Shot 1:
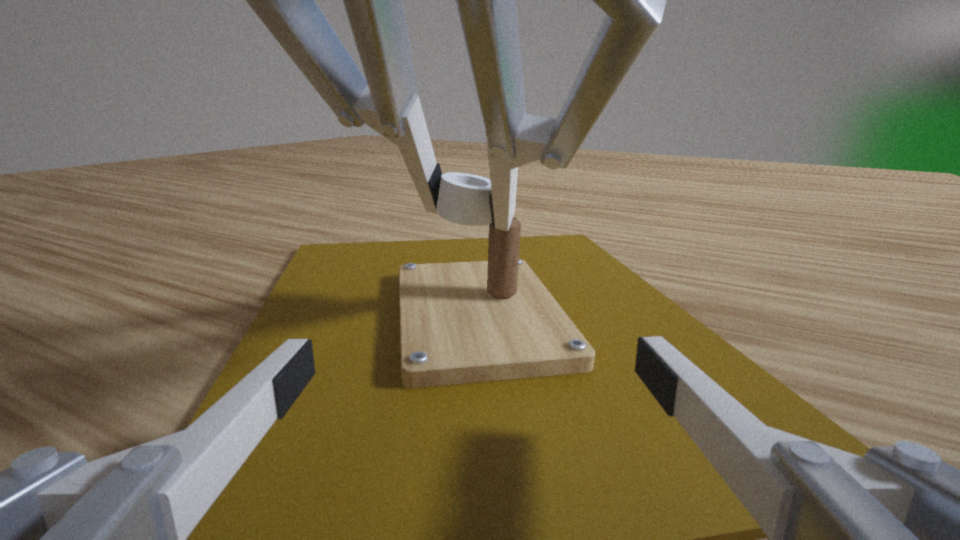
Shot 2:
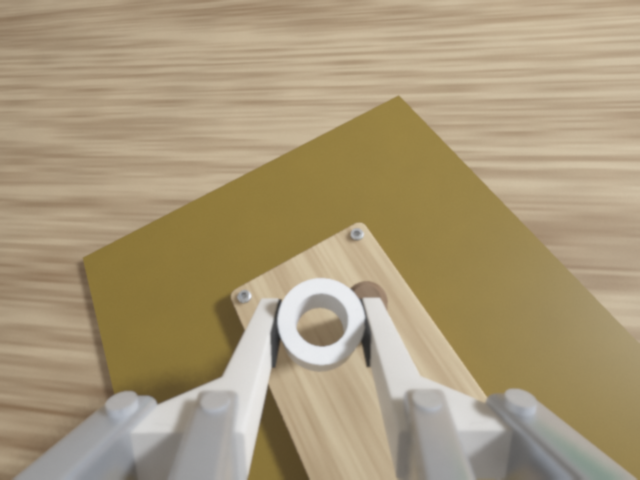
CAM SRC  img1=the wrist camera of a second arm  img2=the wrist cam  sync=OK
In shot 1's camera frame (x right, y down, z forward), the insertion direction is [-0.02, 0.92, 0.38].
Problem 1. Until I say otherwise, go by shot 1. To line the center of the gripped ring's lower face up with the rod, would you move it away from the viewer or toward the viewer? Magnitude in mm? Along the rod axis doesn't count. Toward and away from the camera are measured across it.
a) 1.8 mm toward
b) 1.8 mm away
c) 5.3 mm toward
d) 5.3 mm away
d
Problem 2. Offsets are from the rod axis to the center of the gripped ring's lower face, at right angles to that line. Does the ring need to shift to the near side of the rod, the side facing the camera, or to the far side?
far
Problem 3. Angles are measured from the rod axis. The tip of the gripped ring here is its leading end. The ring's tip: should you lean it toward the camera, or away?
toward
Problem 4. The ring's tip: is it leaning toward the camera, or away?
away
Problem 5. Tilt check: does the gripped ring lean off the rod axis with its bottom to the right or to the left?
left
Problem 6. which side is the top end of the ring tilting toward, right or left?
right
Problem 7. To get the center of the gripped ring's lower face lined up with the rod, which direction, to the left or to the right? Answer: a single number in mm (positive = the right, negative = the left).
+15.8
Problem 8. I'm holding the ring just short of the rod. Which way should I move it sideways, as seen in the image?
Right.
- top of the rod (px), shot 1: x=505, y=218
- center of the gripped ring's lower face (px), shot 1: x=464, y=215
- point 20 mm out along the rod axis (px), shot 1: x=507, y=166
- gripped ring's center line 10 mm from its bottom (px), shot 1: x=469, y=190
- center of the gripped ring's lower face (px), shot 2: x=319, y=331
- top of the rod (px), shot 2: x=366, y=298
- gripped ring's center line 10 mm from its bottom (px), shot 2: x=321, y=322
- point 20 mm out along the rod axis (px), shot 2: x=364, y=274
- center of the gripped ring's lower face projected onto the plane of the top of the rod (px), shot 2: x=320, y=333
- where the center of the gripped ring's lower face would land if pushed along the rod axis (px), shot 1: x=464, y=220
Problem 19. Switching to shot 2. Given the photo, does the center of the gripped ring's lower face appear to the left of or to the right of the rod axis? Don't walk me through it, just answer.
left
